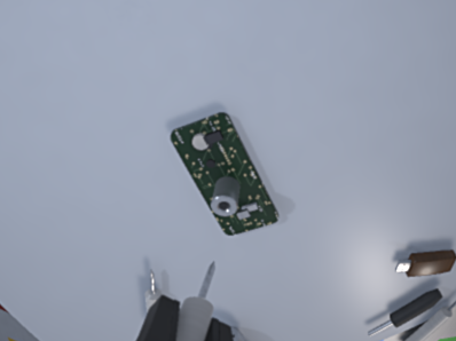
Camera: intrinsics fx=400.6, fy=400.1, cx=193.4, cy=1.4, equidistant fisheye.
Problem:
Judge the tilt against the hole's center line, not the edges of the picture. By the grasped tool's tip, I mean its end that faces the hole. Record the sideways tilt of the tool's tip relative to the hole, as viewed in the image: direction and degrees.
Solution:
Right, 5°

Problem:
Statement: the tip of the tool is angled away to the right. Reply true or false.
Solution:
true

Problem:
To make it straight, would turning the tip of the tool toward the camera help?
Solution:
Yes

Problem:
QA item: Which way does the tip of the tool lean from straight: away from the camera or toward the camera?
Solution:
The tip leans 3° away from the camera.

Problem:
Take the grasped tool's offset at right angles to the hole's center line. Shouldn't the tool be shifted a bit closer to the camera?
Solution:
No

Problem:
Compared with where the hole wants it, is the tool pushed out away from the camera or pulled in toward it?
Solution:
Pulled in

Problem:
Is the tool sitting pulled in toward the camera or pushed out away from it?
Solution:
Pulled in toward the camera, 2.2 mm.
